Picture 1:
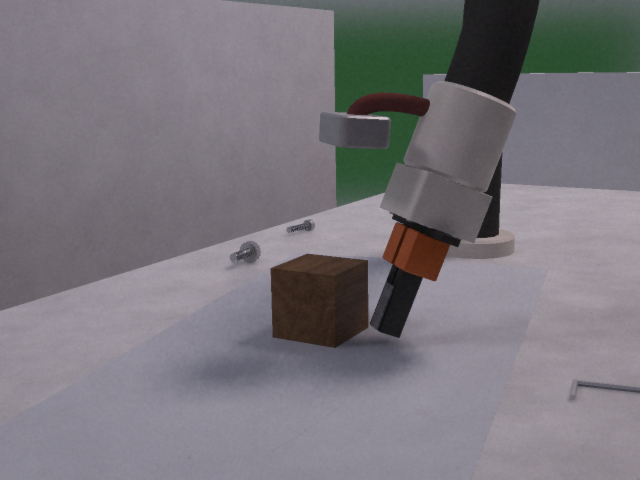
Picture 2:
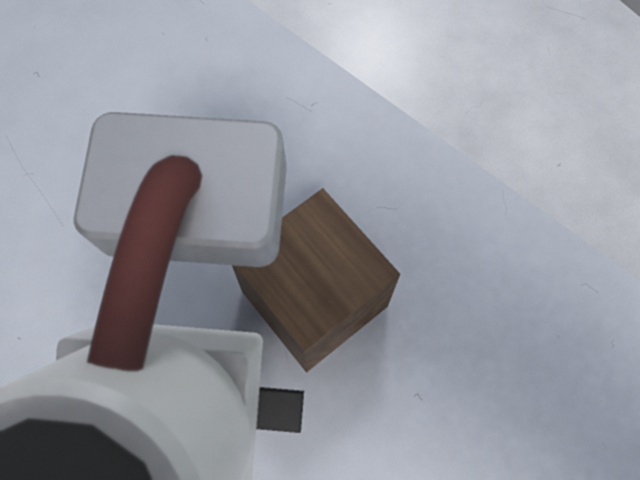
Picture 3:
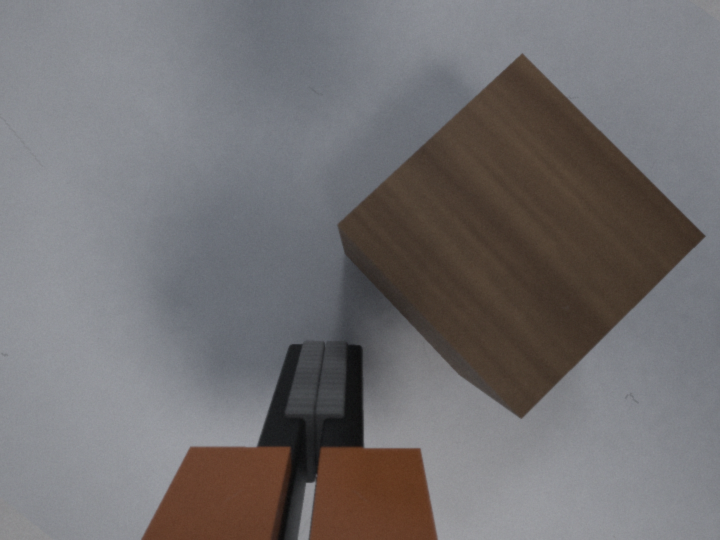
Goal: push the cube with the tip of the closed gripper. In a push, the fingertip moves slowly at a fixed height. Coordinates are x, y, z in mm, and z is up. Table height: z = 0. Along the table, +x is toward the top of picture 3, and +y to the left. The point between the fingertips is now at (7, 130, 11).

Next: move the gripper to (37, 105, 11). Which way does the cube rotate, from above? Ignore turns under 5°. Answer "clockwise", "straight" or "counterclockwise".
clockwise

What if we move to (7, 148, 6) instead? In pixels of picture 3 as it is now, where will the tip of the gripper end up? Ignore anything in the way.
(274, 367)

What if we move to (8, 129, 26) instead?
(328, 373)
